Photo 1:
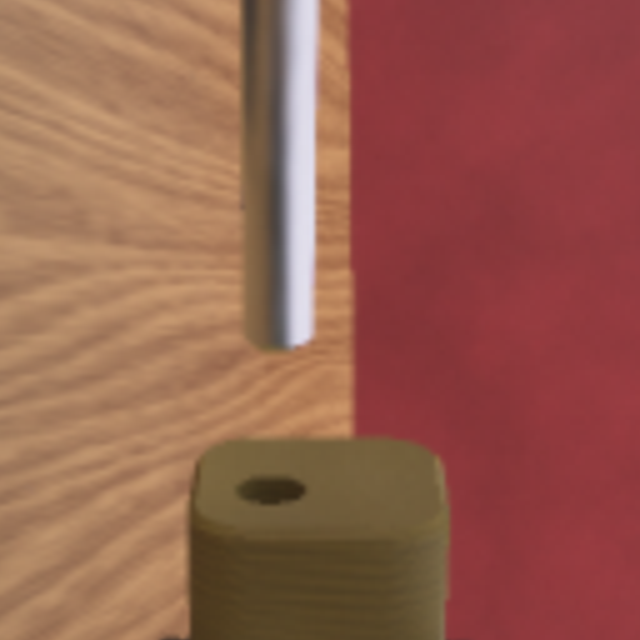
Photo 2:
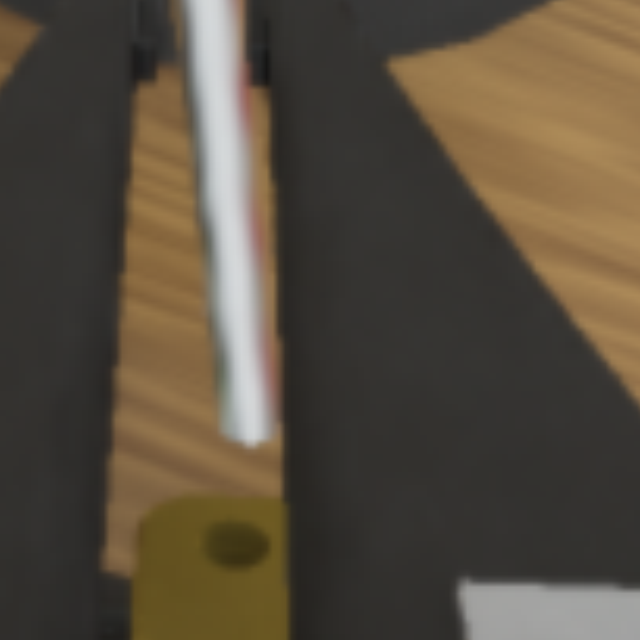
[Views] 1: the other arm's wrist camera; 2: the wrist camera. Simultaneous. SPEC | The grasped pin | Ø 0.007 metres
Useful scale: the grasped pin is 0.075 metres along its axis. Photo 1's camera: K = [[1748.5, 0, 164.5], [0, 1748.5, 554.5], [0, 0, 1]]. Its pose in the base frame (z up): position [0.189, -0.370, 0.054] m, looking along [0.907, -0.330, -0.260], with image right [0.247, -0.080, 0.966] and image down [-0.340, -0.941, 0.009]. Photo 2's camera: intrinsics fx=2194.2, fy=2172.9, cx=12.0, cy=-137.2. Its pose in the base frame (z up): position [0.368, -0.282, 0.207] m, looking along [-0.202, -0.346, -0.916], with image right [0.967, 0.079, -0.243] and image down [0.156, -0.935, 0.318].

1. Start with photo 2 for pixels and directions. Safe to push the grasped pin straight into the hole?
Not yet. Tilt the grasped pin's back end 6° right, pivoting on its tip. Shift the grasped pin 1.6 mm left and 0.5 mm away from the camera. Then slide it straight in.

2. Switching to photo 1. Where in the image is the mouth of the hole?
(271, 490)

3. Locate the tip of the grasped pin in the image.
(277, 342)

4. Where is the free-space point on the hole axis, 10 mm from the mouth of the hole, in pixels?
(271, 397)

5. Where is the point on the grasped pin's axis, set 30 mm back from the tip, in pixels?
(278, 36)

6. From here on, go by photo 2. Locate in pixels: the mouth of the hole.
(234, 544)

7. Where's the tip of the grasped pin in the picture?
(253, 427)

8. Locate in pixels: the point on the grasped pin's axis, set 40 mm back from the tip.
(218, 78)

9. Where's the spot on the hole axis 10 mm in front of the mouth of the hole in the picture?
(236, 465)

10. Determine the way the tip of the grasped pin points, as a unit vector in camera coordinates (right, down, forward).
[0.12, 0.91, 0.39]

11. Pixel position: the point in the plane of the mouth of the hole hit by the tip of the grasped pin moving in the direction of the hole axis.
(250, 548)

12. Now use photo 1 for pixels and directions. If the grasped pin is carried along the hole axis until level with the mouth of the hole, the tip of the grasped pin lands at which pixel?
(277, 484)

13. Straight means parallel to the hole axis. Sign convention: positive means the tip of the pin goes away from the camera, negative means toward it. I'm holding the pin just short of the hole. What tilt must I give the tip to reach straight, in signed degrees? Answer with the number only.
-6

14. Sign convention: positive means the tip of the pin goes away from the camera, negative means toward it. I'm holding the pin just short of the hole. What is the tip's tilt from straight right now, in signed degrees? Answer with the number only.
6
